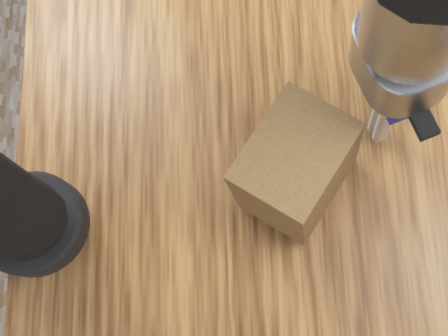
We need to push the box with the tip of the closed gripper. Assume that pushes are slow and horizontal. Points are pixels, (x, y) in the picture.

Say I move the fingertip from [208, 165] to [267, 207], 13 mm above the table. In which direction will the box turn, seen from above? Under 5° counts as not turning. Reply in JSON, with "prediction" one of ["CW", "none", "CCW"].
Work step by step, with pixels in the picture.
In the picture, it goes mostly right.
The center of mass is at [296, 169]. Projected to the push's height, it's at [297, 180].
The push's line passes below the center of mass.
Pushing right, below the center of mass, turns it counterclockwise.
Answer: {"prediction": "CCW"}
